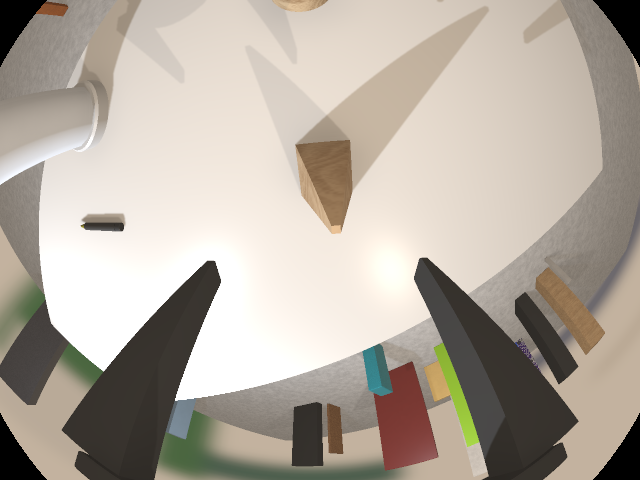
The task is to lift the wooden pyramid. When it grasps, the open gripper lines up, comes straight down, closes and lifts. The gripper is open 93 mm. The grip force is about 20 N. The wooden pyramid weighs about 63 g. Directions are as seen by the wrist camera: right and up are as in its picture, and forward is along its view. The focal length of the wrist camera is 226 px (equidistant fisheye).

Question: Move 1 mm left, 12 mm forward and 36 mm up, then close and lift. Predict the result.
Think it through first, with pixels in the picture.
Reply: Open fingertips: [226, 197] and [405, 195]
Their height above the table: 98 mm
Way in: clear.
The fingers overlap it by 24 mm from their tips.
Width at the pads: 13 mm
Once gripped, the pads press on it about 10° from head-on.
Weight: about 63 g
Center of mass: [326, 176], 3 mm horizontally from the middle of where it's gripped
The pads can hold that.
Answer: It's held firmly, and lifts cleanly.

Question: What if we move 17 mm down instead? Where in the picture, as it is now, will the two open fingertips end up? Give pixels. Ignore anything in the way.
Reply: [220, 304] and [414, 301]

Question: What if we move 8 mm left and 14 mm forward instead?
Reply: [215, 266] and [391, 265]

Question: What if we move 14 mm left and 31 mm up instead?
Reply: [194, 205] and [389, 200]

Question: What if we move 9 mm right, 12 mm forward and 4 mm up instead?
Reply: [243, 259] and [423, 256]

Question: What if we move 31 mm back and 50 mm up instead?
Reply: [188, 140] and [443, 138]

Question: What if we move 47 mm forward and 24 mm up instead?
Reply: [248, 225] and [387, 223]

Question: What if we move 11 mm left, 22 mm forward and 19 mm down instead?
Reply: [219, 297] and [380, 297]

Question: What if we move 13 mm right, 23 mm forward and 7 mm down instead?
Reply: [257, 278] and [420, 274]
